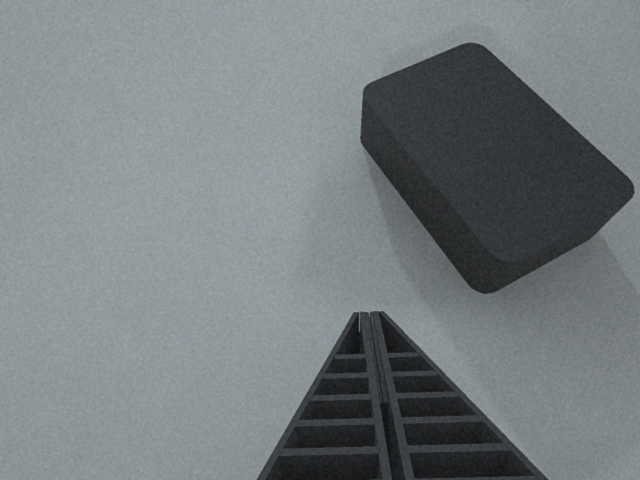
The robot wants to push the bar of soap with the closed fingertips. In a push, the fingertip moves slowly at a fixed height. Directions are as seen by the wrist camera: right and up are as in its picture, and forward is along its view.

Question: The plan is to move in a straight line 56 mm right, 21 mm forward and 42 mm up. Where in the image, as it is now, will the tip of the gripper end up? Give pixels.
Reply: (526, 198)

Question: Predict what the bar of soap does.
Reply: It slides, and turns counterclockwise by about 25° (seen from above).
